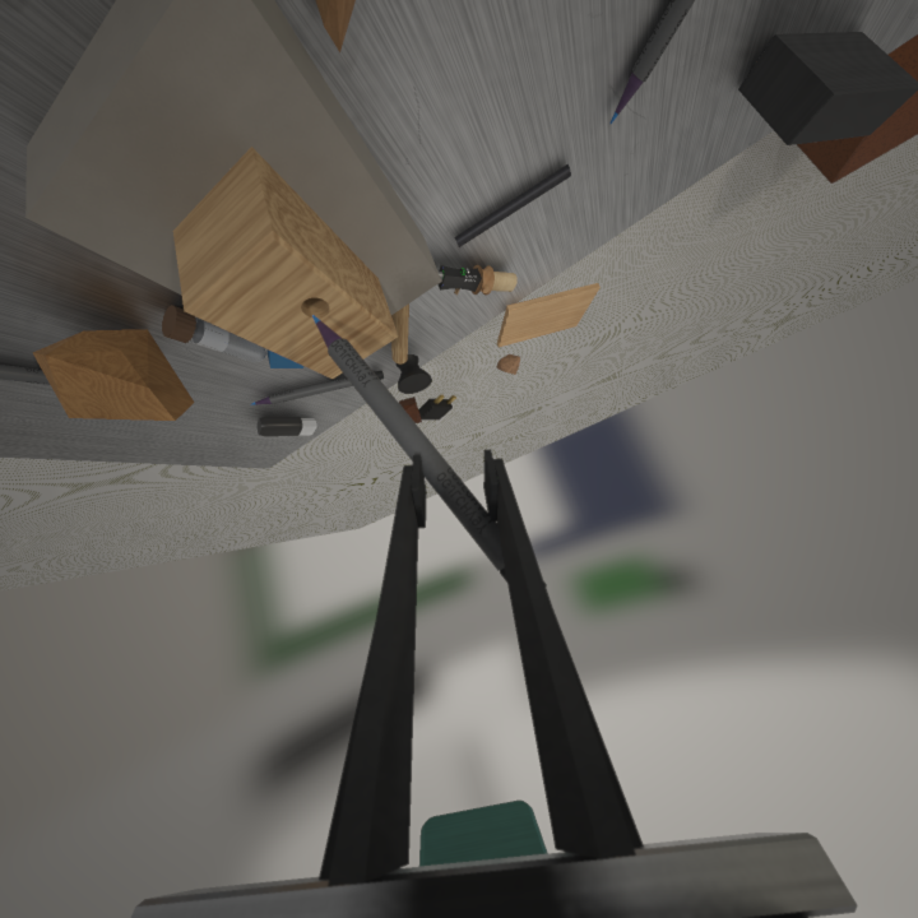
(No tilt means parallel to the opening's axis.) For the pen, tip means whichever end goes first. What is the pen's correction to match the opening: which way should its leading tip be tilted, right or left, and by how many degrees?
Right, 18.6 degrees
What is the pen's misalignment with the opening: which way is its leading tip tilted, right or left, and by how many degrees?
Left, 18.6 degrees
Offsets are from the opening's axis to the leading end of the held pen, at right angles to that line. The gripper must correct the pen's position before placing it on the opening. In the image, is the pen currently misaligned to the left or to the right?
To the left
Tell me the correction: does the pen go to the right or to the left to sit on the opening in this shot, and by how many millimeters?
To the right, 1.7 millimeters
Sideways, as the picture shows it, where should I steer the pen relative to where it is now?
Further right
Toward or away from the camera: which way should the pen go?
Away from the camera
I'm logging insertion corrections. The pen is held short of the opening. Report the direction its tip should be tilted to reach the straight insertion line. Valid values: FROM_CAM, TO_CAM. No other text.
TO_CAM
